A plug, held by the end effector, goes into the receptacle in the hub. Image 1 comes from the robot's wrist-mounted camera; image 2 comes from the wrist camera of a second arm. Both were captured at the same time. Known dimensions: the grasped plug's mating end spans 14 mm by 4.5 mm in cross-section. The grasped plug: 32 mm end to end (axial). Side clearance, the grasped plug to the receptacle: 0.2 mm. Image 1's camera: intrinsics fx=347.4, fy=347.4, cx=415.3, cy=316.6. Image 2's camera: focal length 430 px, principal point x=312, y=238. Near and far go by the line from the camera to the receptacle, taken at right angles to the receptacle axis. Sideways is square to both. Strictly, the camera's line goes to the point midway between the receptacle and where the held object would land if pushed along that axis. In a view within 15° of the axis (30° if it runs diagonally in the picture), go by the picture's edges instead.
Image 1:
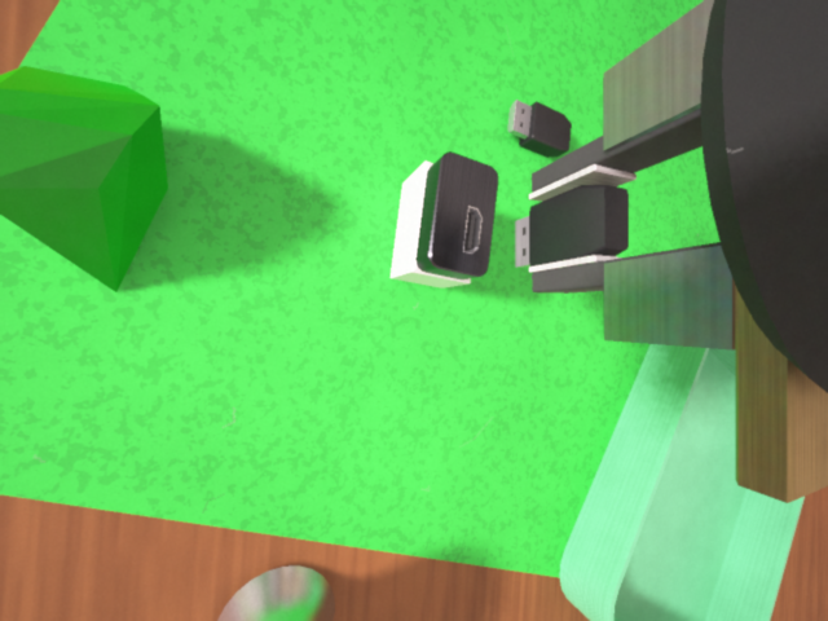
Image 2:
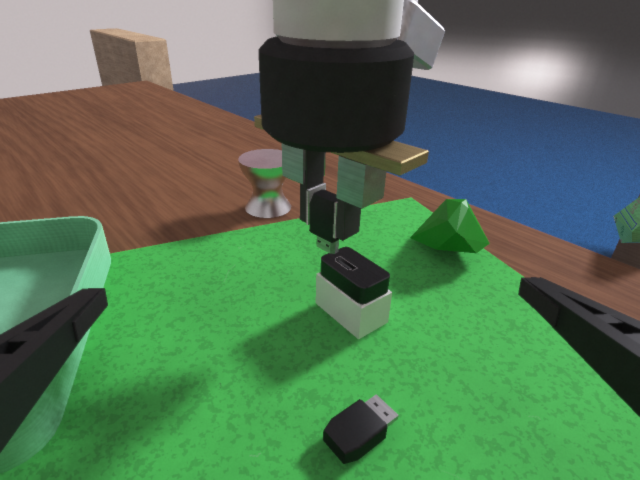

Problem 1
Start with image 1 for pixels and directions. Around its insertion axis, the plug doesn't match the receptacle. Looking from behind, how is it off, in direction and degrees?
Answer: Counter-clockwise by 8°
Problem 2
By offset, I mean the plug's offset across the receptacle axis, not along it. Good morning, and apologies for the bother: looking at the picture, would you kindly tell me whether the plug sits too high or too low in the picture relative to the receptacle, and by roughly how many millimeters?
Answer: Too low, by 9.0 mm
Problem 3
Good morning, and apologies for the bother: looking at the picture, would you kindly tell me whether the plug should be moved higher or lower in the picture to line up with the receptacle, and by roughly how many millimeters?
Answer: Higher, by 9.0 mm
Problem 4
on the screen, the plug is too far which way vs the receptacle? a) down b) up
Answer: a
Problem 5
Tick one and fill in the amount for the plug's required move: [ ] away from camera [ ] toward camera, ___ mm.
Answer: Toward camera, 7.2 mm
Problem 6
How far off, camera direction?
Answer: 7.2 mm too far from the camera.
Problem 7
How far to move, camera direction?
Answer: 7.2 mm toward the camera.
